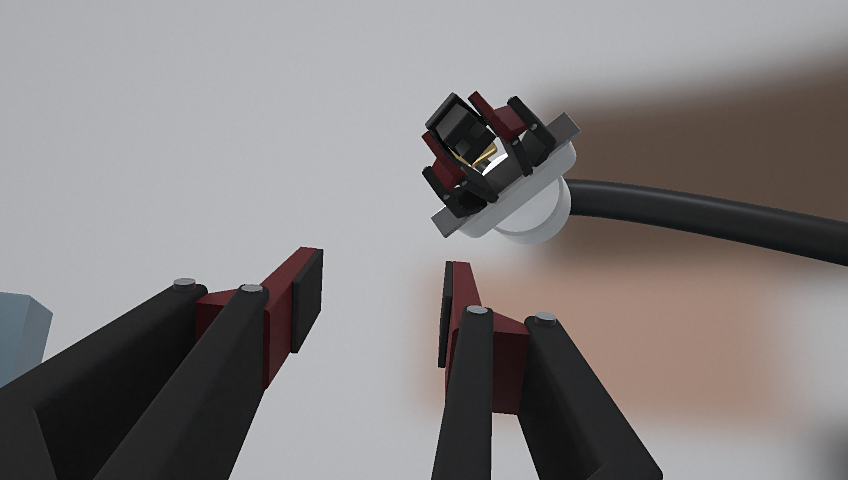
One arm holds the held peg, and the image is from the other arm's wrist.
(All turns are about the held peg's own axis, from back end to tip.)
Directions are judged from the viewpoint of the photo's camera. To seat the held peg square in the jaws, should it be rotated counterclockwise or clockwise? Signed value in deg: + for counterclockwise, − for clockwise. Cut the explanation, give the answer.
-10
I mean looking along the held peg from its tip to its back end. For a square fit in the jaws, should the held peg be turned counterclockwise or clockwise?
clockwise
